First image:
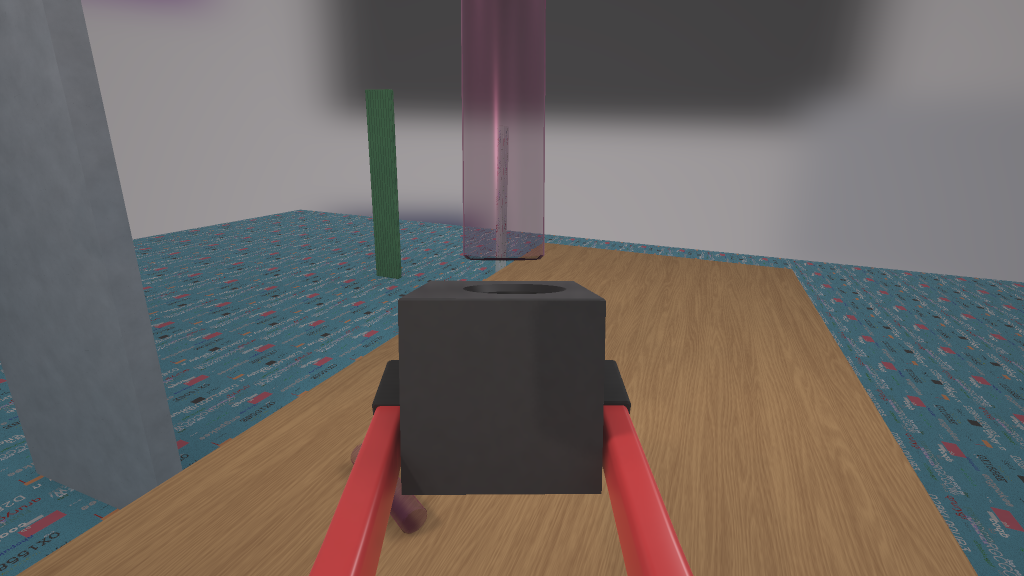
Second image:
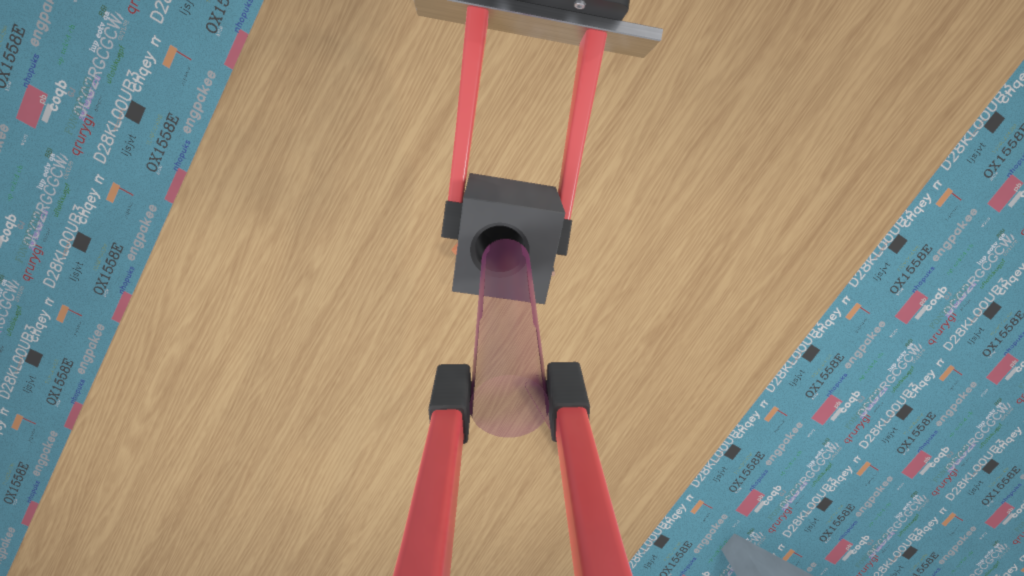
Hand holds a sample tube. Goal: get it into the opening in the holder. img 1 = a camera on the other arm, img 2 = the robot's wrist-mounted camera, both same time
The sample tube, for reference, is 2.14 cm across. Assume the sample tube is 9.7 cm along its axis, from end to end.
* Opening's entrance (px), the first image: (514, 288)
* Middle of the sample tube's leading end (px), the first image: (503, 259)
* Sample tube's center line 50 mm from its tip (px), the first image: (503, 62)
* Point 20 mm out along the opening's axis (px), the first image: (515, 211)
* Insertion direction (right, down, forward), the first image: [0.00, 1.00, 0.10]
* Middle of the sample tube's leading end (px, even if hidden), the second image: (505, 260)
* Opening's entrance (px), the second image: (499, 250)
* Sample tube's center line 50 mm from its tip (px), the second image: (507, 317)
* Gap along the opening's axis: 7.7 mm
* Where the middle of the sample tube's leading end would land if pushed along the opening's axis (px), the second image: (505, 254)
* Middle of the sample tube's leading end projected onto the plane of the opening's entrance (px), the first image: (503, 288)
